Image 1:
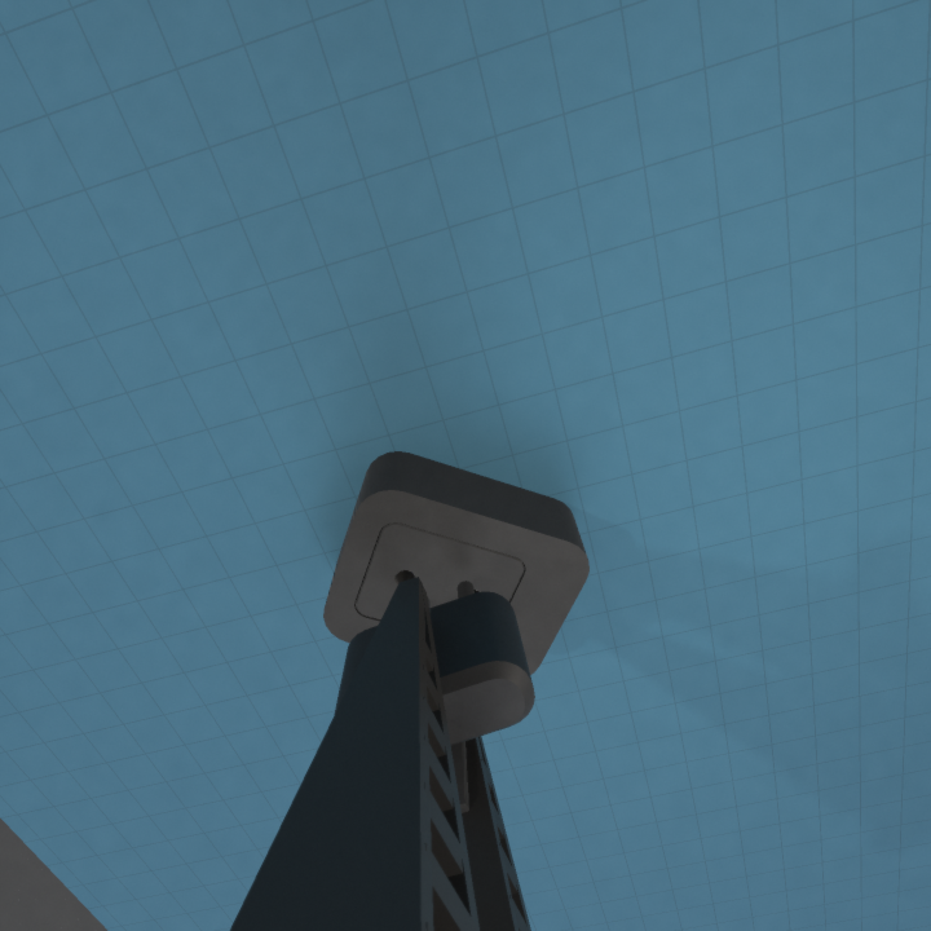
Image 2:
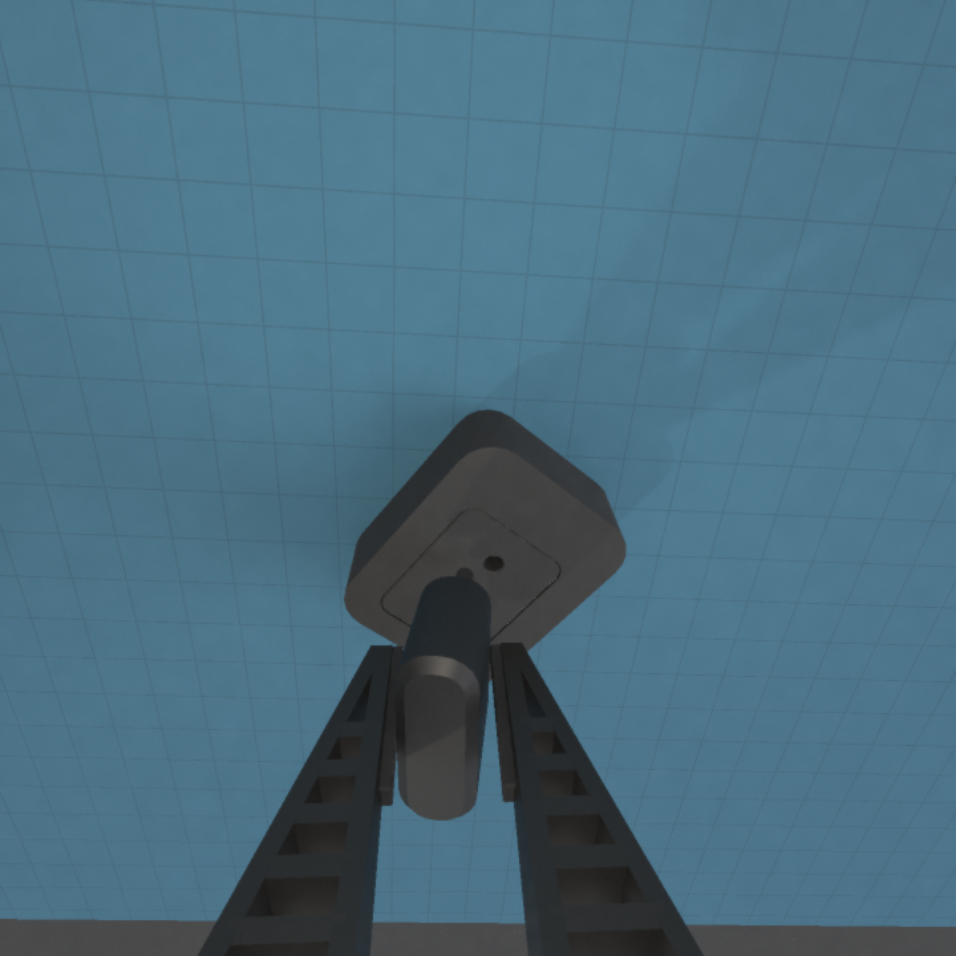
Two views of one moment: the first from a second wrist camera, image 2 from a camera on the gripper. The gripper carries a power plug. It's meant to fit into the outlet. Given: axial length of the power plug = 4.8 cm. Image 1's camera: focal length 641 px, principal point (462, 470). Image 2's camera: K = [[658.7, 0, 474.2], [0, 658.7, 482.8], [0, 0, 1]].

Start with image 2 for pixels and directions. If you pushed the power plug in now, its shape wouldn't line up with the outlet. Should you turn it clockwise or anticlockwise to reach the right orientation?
Turn it clockwise.

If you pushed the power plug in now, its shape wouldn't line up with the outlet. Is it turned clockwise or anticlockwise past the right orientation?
It's turned anticlockwise past it.

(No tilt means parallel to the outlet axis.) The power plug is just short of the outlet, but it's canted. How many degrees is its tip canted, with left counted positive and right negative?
-7°

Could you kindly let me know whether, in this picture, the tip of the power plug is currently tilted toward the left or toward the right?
The tip is tilted toward the right.

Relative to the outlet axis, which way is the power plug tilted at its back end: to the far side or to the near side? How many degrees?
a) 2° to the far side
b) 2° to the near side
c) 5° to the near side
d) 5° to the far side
c

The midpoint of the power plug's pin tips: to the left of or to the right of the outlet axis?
Left

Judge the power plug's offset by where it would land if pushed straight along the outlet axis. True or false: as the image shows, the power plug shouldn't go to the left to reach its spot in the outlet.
True

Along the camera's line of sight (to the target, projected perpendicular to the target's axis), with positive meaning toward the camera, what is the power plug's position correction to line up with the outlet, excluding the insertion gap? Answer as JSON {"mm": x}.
{"mm": 1.5}
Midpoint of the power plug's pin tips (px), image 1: (431, 598)
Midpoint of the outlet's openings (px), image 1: (438, 588)
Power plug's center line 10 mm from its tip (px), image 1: (431, 619)
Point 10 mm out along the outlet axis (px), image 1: (438, 612)
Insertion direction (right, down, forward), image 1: [-0.02, -0.45, 0.89]
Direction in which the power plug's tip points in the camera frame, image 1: [-0.05, -0.31, 0.95]
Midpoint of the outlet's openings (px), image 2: (469, 587)
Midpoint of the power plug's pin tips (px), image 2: (464, 606)
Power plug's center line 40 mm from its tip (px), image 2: (441, 721)
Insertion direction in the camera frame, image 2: [-0.02, -0.48, 0.88]
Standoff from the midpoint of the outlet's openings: 5.6 mm
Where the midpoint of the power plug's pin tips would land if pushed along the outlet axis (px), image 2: (464, 592)
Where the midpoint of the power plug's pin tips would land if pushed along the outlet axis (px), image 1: (431, 585)
